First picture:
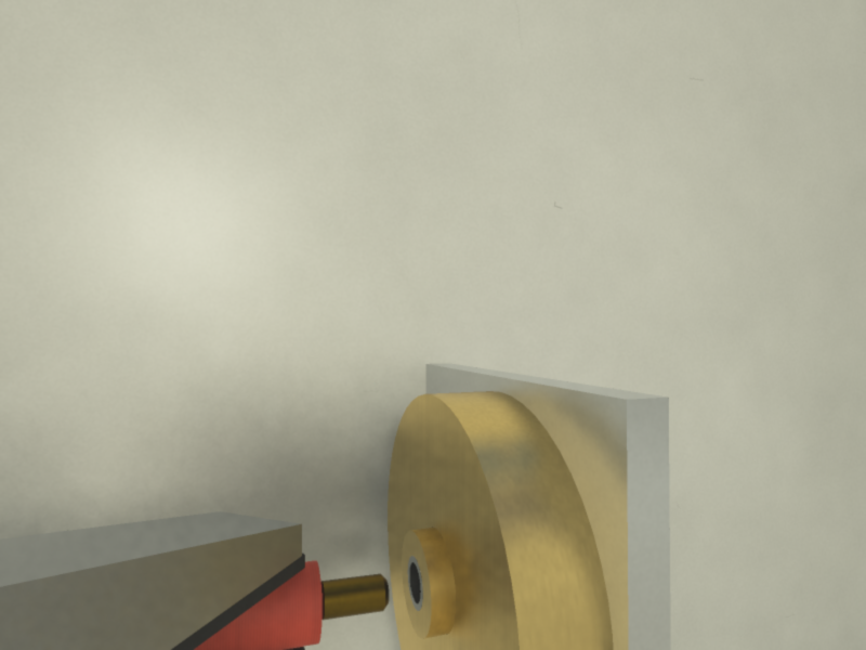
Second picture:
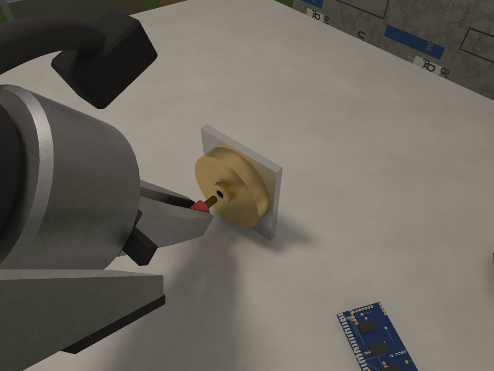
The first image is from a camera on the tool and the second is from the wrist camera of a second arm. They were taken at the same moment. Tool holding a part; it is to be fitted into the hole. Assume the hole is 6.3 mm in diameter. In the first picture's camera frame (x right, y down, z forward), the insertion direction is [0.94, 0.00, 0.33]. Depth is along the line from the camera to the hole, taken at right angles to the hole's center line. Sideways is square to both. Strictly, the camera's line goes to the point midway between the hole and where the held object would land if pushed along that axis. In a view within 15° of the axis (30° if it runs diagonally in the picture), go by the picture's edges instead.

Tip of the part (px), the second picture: [215, 198]

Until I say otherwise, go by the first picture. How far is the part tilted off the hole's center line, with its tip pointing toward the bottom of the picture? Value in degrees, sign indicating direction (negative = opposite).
2

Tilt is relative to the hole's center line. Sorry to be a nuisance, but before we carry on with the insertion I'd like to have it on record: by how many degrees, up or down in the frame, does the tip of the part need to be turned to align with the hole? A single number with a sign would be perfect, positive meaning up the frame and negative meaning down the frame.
+2°
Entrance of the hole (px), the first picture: [415, 582]
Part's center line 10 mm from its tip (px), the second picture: [205, 206]
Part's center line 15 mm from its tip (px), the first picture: [290, 604]
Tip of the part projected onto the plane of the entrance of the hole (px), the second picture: [220, 194]
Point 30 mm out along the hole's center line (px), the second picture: [188, 219]
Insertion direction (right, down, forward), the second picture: [0.65, -0.56, 0.52]
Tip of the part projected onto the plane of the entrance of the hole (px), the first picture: [416, 586]
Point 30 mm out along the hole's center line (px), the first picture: [220, 614]
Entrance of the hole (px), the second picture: [220, 194]

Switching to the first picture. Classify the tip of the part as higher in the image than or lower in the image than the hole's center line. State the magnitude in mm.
1 mm lower

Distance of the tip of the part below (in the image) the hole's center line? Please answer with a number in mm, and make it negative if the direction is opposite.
1
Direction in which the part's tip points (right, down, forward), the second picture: [0.67, -0.54, 0.50]
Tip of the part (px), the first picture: [386, 591]
